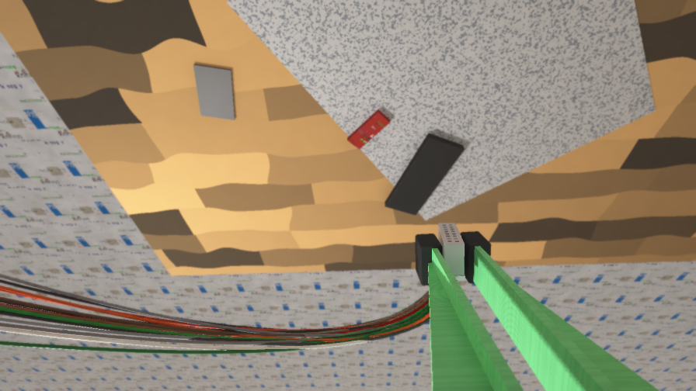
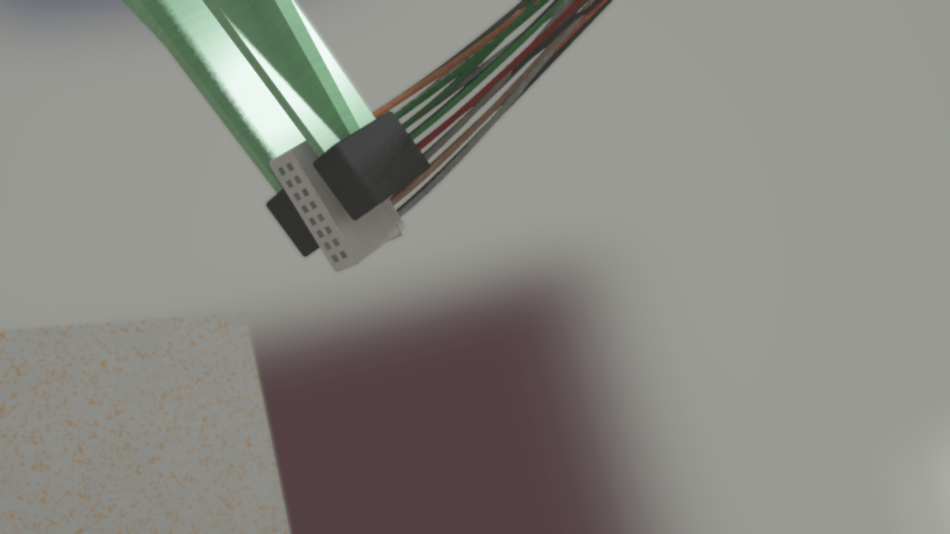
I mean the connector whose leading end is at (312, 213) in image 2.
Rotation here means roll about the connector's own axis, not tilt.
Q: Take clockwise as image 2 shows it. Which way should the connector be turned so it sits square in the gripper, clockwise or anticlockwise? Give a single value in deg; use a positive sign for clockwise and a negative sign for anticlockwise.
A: -8
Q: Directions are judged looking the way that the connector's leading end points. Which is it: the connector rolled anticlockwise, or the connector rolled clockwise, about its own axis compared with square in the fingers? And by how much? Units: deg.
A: 8° anticlockwise
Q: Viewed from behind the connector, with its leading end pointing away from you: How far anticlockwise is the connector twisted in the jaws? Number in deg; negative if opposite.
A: 8
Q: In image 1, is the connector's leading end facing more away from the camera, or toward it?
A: Toward
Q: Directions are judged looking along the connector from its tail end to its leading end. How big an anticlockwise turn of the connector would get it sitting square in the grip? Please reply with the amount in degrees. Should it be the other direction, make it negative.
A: -8
